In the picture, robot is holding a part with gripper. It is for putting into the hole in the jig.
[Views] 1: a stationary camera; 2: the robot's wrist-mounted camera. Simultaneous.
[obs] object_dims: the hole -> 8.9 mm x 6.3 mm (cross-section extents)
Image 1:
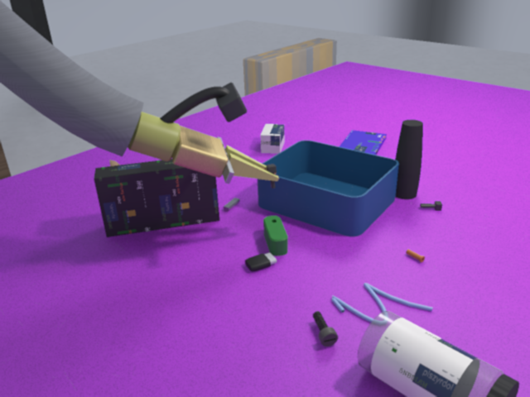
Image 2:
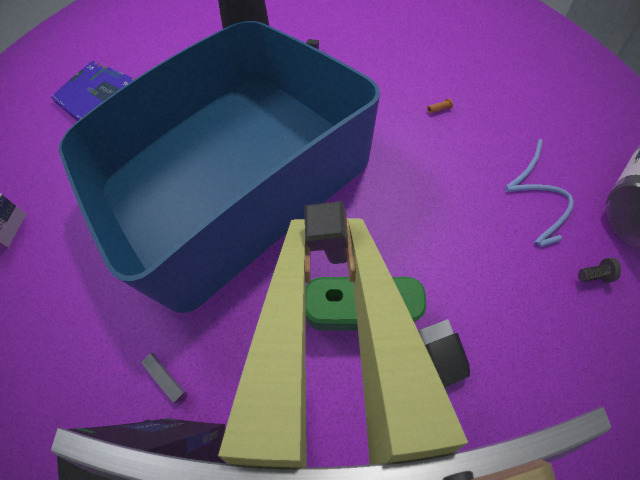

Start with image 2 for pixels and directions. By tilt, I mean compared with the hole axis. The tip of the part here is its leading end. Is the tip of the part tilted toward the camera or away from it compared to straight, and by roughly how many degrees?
Away from the camera, 3°
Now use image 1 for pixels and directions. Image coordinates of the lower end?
(273, 187)
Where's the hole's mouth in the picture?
(274, 220)
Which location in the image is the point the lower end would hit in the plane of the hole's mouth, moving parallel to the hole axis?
(274, 221)
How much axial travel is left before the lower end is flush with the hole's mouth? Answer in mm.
52 mm
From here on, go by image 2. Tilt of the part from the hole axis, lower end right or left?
Right
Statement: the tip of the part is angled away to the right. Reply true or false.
true
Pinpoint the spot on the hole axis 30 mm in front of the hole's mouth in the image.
(336, 276)
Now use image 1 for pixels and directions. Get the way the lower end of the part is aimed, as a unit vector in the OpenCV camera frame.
[0.10, 0.94, 0.33]
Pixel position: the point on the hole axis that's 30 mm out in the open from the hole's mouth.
(273, 202)
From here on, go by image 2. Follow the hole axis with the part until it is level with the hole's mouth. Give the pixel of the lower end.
(334, 295)
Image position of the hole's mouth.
(334, 295)
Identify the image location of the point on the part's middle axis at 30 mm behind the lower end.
(324, 220)
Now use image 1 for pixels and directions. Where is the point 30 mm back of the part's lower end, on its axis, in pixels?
(270, 165)
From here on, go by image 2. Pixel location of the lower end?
(338, 256)
